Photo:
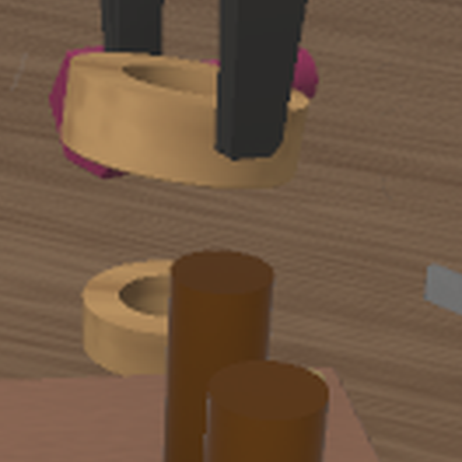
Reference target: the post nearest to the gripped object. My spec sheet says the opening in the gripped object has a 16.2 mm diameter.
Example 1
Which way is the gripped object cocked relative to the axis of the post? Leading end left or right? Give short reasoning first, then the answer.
Leading end at (179, 155)
10 mm back along its center line: (192, 72)
If it were straight, that would be at (182, 74)
The difference has a component of 9.7 px right
At about 8.65 px/mm, that's 9.7 / 8.65 = 1.1 mm
Its back end leans asin(1.1 / 10) = 6° that way, so its leading end points left
Answer: left

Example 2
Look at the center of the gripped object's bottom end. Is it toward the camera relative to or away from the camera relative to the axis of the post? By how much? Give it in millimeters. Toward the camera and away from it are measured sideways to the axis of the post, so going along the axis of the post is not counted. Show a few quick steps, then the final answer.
Leading end at (179, 155), post at (222, 271)
Gap along the axis ≈ 16.2 mm
Pushed straight on, it lands at (174, 279)
Its miss has a component of 10.1 px toward the camera
Scale that way ≈ 3.36 px/mm
Offset = 10.1 / 3.36 = 3.0 mm
Answer: toward, 3.0 mm

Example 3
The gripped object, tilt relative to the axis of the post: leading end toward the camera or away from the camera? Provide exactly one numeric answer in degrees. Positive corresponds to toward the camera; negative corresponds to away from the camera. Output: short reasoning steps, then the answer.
If it were straight, the gripped object would be seen about 70° from end-on
It's seen about 77° from end-on
Its back end leans 77 - 70 = 7° away from the camera, so its leading end points toward the camera
Answer: 7

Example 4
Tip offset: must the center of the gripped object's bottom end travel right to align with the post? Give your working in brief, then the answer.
Leading end at (179, 155), post at (222, 271)
Gap along the axis ≈ 16.2 mm
Pushed straight on, it lands at (174, 279)
Its miss has a component of 47.4 px left
Scale that way ≈ 8.03 px/mm
Offset = 47.4 / 8.03 = 5.9 mm
Answer: yes
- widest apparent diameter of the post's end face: 105 px
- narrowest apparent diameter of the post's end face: 43 px
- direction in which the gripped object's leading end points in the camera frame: [-0.18, 0.93, 0.33]
